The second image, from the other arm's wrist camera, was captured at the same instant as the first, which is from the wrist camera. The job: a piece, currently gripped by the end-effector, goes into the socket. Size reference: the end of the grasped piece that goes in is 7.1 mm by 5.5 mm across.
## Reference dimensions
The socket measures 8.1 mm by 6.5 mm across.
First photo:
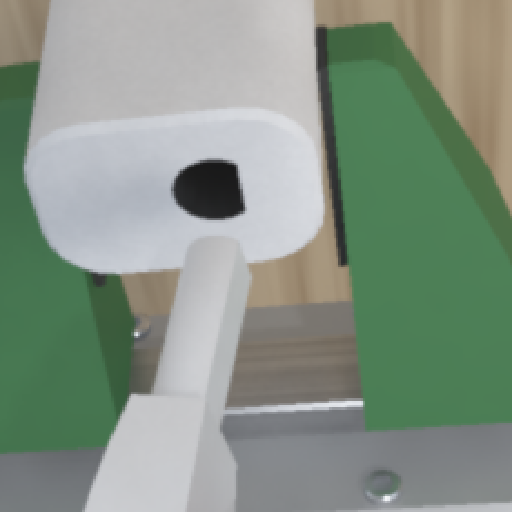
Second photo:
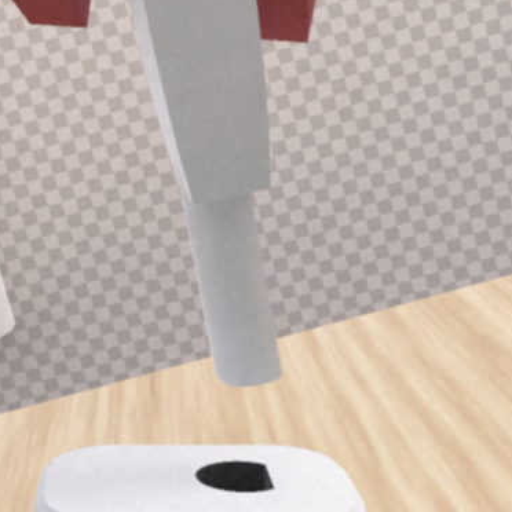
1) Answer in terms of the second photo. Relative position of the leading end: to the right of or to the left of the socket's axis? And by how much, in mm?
Right, 1.1 mm
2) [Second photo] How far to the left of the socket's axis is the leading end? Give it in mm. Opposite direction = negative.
-1.1
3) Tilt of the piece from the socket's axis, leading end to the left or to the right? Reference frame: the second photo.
Right
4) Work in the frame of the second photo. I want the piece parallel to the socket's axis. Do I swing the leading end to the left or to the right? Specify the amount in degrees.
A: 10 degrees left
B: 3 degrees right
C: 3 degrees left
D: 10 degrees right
A
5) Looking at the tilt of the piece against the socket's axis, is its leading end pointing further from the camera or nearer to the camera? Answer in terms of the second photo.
Further
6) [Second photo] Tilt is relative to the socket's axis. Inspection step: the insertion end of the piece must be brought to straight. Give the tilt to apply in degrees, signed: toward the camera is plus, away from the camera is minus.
10°
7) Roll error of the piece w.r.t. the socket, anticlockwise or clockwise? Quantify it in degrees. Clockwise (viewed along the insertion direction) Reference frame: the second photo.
Anticlockwise, 4 degrees
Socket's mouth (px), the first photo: (214, 190)
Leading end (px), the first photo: (224, 256)
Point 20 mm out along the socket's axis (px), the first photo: (210, 351)
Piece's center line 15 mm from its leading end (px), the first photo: (192, 400)
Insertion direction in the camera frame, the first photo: [0.07, -0.73, 0.68]
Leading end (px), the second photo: (254, 369)
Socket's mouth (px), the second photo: (241, 476)
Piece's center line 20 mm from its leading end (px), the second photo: (215, 157)
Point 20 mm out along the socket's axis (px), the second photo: (243, 256)
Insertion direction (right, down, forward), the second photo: [0.00, 1.00, 0.09]
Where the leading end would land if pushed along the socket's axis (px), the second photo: (253, 473)
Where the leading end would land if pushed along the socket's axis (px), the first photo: (225, 183)
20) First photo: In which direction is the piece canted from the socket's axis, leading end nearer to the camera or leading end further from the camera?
Nearer
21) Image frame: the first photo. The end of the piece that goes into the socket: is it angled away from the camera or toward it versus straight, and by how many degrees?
Toward the camera, 11°
